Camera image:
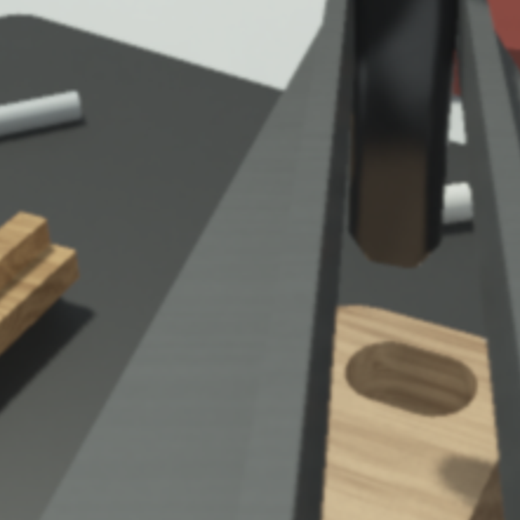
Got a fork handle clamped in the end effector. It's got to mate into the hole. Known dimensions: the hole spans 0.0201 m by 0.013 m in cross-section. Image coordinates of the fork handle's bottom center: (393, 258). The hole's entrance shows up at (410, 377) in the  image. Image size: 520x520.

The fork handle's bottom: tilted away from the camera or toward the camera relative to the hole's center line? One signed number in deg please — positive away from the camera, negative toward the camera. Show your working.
Bottom at (393, 258)
30 mm back along its center line: (403, 59)
If it were straight, that would be at (390, 57)
The difference has a component of 2.4 px toward the camera
At about 3.71 px/mm, that's 2.4 / 3.71 = 0.6 mm
Its top leans asin(0.6 / 30) = 1° that way, so its bottom points away from the camera
Answer: 1

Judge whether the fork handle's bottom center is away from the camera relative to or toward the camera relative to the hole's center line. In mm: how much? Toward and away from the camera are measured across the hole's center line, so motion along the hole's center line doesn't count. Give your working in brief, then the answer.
Bottom at (393, 258), hole at (410, 377)
Gap along the axis ≈ 25.8 mm
Pushed straight in, it lands at (395, 406)
Its miss has a component of 28.6 px toward the camera
Scale that way ≈ 4.94 px/mm
Offset = 28.6 / 4.94 = 5.8 mm
Answer: Toward, 5.8 mm

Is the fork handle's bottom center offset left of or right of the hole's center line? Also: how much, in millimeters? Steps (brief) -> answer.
Bottom at (393, 258), hole at (410, 377)
Gap along the axis ≈ 25.8 mm
Pushed straight in, it lands at (395, 406)
Its miss has a component of 15.3 px left
Scale that way ≈ 6.9 px/mm
Offset = 15.3 / 6.9 = 2.2 mm
Answer: Left, 2.2 mm

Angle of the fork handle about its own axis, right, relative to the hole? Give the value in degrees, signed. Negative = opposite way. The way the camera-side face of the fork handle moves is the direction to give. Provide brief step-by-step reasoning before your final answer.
Across its bottom, its midline runs from (365, 253) to (420, 262)
Matched to the hole, that would run from (367, 250) to (419, 266)
So it's rolled about 11° right
Answer: 11
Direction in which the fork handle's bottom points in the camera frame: [-0.04, 0.90, 0.44]
